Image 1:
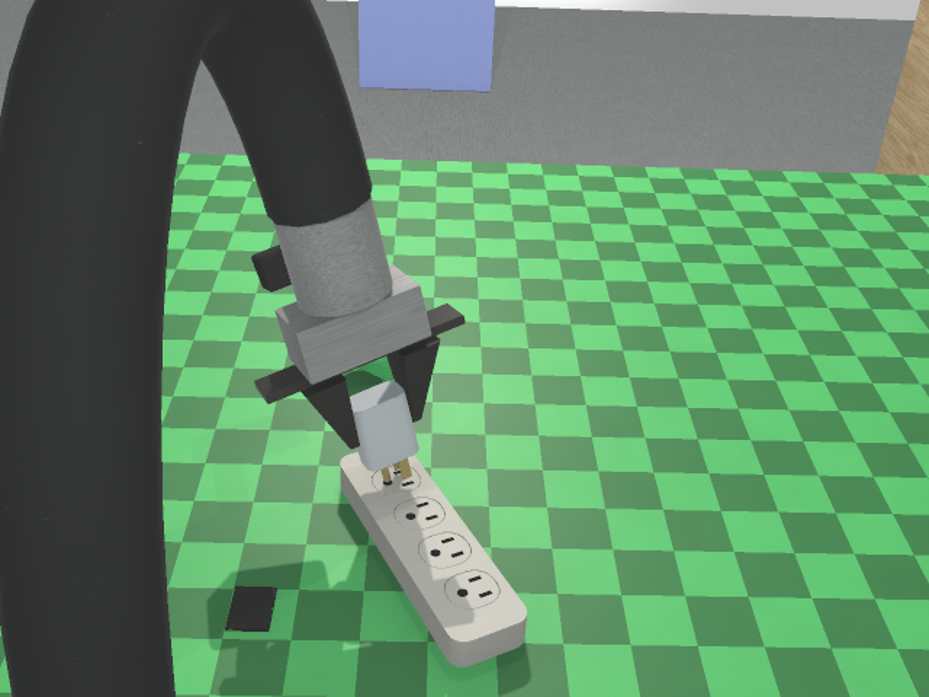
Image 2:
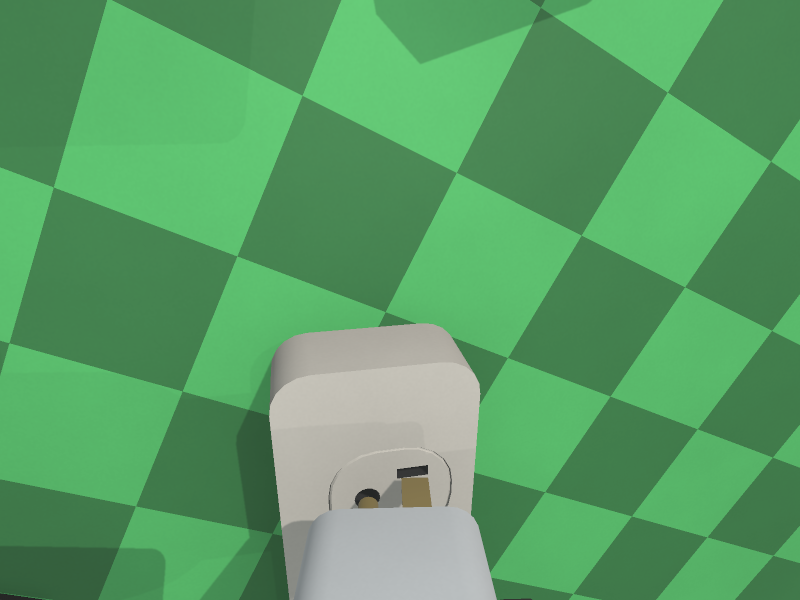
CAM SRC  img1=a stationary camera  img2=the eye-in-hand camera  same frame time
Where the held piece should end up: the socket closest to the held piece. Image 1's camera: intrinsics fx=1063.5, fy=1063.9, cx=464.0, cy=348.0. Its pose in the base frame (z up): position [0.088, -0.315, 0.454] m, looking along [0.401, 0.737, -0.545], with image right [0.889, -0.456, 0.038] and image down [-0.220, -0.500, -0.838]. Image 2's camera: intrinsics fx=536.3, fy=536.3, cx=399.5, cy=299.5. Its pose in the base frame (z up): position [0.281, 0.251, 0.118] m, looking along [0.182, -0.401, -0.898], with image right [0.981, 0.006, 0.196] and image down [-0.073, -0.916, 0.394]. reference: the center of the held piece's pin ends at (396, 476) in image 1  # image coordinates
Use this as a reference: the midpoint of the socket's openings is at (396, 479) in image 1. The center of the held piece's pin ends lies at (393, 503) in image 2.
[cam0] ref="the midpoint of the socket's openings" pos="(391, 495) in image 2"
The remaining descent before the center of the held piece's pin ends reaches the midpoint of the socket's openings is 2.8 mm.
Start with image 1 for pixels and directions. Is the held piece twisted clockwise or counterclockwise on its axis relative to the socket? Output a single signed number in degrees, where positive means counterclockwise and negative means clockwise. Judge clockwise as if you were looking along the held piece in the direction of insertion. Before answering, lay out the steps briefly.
Across its leading end, its midline runs from (384, 481) to (407, 471)
Matched to the socket, that would run from (384, 481) to (407, 471)
So it's rolled about 0°
Final answer: 0

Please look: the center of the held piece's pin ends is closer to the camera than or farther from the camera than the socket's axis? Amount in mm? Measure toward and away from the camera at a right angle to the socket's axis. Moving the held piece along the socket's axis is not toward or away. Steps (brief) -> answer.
Image 1: leading end at (396, 476), socket at (396, 479)
Image 2: leading end at (393, 503), socket at (391, 495)
Let g be the gap along the axis, d the offset away from image 1's camera, and s the offset to the right in image 1
s ≈ -0.1 mm
In image 1 it looks 2.1 mm out along the axis: 0.76 g + 0.64 d = 2.1
In image 2 it looks 1.9 mm out along the axis: 0.7 g - 0.58 d + 0.41 s = 1.9
Solving: g = 2.8 mm, d = 0.0 mm
Final answer: 0.0 mm

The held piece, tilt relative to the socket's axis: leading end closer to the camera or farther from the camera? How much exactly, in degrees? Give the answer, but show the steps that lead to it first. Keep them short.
Leading end at (396, 476)
50 mm back along its center line: (377, 410)
If it were straight, that would be at (396, 412)
The difference has a component of 3.8 px farther from the camera
At about 0.99 px/mm, that's 3.8 / 0.99 = 3.8 mm
Its tail end leans asin(3.8 / 50) = 4° that way, so its leading end points closer to the camera
Final answer: closer, 4°

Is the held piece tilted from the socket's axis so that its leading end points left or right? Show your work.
Leading end at (396, 476)
50 mm back along its center line: (377, 410)
If it were straight, that would be at (396, 412)
The difference has a component of 18.5 px left
At about 1.67 px/mm, that's 18.5 / 1.67 = 11.1 mm
Its tail end leans asin(11.1 / 50) = 13° that way, so its leading end points right
Final answer: right

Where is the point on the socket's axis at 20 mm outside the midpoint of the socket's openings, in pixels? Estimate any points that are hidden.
(396, 454)

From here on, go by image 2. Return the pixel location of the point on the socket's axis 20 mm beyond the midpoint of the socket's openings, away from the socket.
(408, 564)

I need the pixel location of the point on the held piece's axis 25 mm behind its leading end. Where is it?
(394, 583)

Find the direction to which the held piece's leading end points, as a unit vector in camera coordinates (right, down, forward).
[-0.02, -0.25, 0.97]

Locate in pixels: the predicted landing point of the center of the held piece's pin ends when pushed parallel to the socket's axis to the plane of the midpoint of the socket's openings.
(391, 495)

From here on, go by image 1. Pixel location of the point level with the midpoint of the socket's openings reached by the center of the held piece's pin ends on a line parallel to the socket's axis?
(396, 479)

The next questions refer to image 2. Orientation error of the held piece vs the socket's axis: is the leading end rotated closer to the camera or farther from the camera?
farther

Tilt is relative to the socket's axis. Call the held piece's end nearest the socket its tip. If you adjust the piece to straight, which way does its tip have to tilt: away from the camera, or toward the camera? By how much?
Toward the camera, 11 degrees
